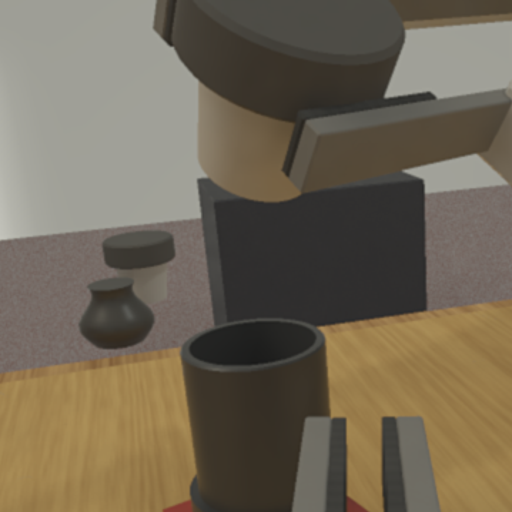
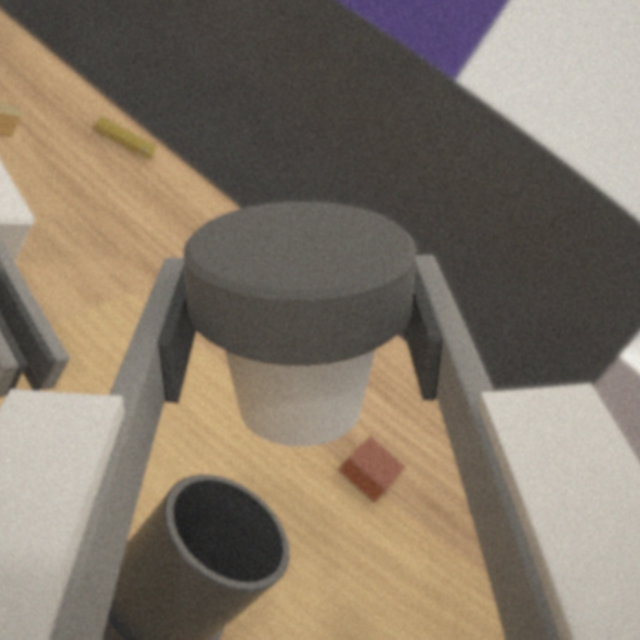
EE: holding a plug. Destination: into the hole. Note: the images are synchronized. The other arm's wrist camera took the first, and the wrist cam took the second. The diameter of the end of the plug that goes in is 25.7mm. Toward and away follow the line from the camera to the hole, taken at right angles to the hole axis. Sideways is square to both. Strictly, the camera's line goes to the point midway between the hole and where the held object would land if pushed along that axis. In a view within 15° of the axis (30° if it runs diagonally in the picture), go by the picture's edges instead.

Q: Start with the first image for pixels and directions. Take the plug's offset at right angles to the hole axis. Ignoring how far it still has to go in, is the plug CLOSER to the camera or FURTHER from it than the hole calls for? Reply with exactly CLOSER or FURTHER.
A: CLOSER
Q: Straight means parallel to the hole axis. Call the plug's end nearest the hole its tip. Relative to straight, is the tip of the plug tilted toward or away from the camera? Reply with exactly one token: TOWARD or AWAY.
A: AWAY
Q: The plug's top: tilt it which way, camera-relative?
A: Away from the camera.
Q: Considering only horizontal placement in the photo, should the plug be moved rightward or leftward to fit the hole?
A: It should be moved leftward.
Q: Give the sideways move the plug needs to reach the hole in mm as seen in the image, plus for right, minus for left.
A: -4 mm
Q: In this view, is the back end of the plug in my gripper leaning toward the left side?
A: No
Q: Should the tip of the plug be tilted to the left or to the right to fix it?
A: The tip should be tilted to the right.
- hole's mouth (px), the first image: (253, 341)
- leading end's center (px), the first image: (254, 164)
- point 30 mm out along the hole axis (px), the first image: (238, 195)
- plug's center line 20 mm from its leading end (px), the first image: (280, 66)
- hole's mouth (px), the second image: (229, 529)
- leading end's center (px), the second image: (300, 407)
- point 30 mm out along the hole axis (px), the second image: (310, 442)
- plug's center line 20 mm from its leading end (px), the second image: (299, 309)
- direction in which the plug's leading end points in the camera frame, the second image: [0.02, 0.94, 0.33]
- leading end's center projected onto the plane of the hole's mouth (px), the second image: (203, 519)
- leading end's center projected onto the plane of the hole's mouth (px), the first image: (272, 348)
